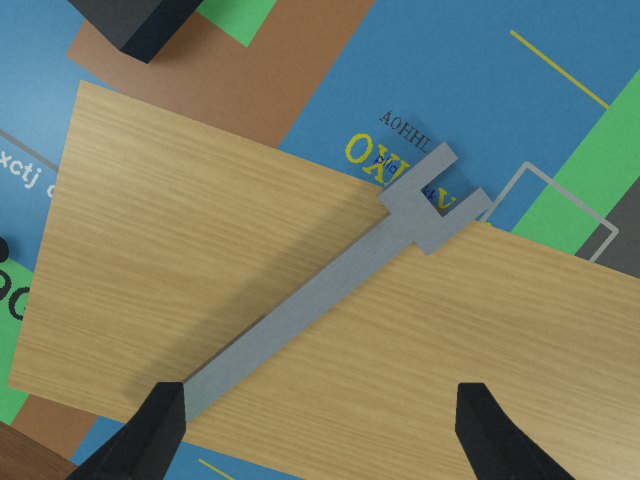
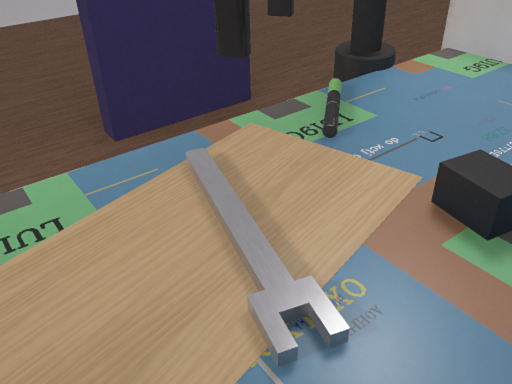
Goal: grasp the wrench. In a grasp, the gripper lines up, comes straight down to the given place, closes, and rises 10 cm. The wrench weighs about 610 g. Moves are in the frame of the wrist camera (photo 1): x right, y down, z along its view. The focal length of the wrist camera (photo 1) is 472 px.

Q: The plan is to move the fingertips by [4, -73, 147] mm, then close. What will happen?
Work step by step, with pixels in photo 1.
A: Open fingertips: [261, 198] and [391, 198]
Their height above the table: 5 mm
Way in: a finger hits the wrench at [394, 212].
Answer: A finger hits the wrench on the way in.
